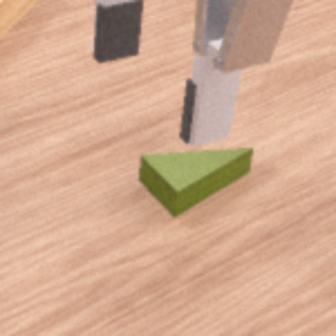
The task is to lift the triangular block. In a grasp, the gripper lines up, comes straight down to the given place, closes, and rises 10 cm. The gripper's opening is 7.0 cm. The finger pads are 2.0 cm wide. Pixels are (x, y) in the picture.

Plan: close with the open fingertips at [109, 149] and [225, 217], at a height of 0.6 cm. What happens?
It's held firmly, and lifts cleanly.
